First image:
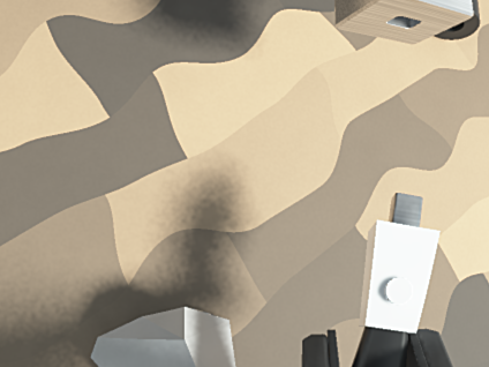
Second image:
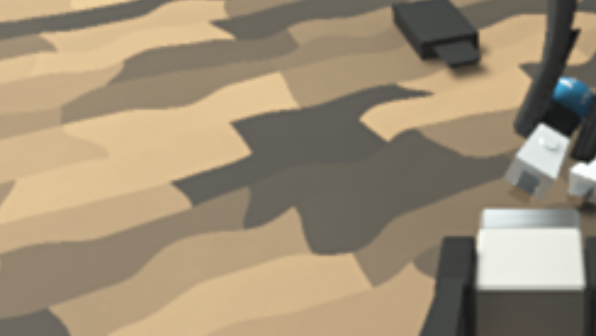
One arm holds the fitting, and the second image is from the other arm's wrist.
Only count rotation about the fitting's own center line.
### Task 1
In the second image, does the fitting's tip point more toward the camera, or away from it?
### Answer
Toward
